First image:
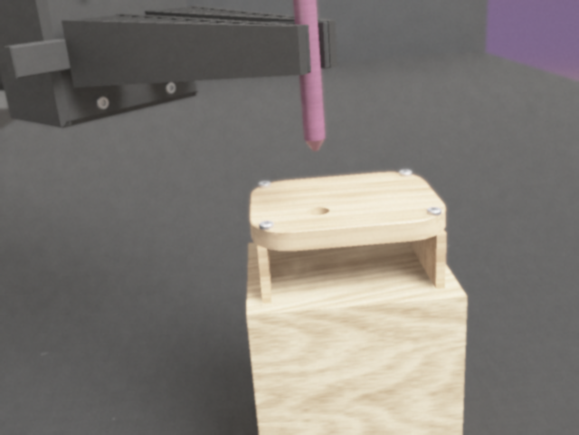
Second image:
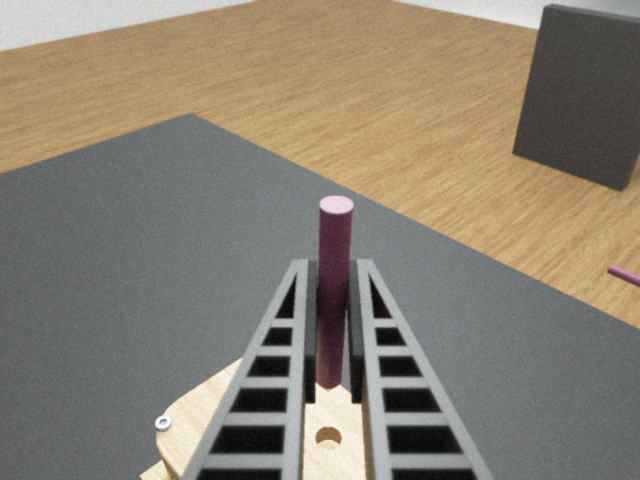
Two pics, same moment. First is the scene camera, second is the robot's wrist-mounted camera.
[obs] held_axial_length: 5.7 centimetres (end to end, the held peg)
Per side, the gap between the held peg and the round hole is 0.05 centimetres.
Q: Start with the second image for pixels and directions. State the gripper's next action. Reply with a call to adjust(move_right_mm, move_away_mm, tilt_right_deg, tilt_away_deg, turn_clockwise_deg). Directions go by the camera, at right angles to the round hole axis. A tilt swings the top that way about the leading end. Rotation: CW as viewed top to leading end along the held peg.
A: adjust(0.2, 0.0, -2, 0, 0)
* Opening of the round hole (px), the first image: [318, 211]
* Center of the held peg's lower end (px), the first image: [315, 150]
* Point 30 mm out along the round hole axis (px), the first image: [313, 123]
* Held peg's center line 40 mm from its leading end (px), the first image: [306, 22]
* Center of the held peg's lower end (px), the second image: [328, 389]
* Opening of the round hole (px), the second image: [328, 437]
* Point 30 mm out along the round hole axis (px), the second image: [328, 366]
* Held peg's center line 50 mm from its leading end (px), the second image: [335, 232]
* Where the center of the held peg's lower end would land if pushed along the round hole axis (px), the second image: [327, 437]
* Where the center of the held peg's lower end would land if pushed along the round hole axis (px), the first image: [318, 211]
